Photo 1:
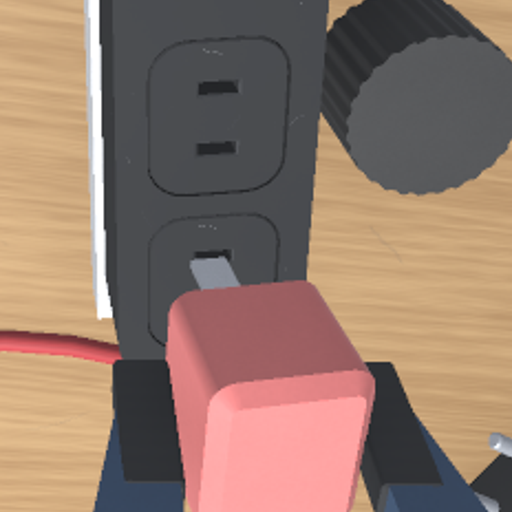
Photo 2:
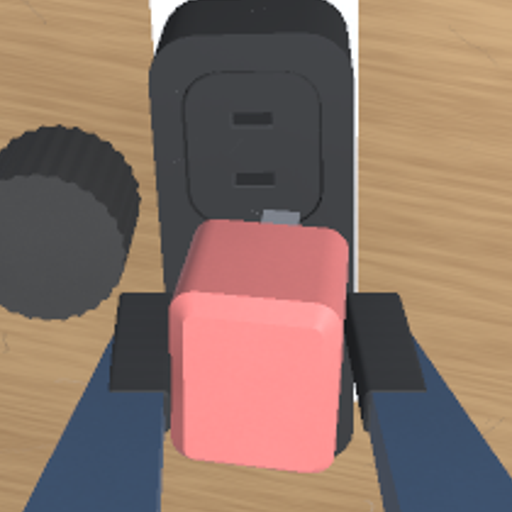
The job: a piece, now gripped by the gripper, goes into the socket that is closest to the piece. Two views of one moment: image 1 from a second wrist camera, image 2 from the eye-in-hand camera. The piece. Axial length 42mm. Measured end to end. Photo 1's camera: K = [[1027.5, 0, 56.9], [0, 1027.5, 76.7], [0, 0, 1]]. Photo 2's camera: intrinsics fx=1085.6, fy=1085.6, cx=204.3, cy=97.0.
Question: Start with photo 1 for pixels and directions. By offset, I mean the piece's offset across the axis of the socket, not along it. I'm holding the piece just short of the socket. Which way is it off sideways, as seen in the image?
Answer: Left.
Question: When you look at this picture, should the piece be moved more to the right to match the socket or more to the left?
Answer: right
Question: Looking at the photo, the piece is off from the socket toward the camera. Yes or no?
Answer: Yes
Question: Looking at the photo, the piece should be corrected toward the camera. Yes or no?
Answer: No
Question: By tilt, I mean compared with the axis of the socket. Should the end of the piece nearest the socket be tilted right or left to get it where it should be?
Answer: right
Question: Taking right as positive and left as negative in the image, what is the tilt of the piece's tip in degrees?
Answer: -5°
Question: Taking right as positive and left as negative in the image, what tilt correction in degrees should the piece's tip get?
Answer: 5°
